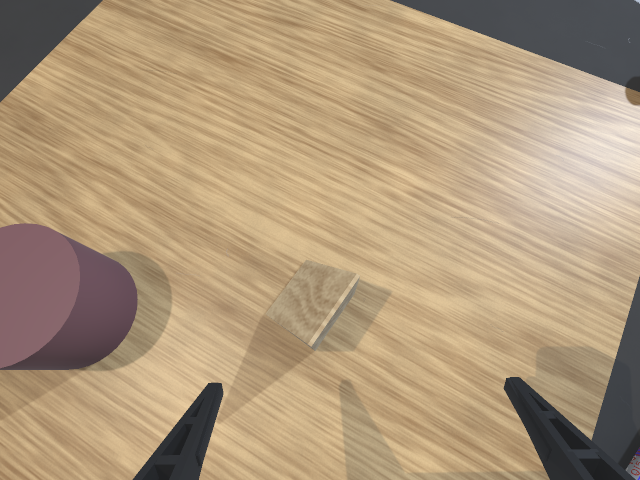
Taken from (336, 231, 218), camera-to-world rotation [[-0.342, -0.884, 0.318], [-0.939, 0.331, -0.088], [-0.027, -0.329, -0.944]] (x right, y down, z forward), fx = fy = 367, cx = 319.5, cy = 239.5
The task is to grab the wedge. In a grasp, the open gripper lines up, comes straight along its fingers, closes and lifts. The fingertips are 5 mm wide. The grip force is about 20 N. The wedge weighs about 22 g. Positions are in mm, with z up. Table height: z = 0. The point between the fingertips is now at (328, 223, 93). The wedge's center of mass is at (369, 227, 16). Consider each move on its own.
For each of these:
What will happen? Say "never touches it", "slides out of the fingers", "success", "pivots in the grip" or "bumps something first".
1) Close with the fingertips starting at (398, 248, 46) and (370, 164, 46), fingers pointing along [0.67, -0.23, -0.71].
never touches it
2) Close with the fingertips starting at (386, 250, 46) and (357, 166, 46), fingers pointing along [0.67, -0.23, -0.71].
slides out of the fingers
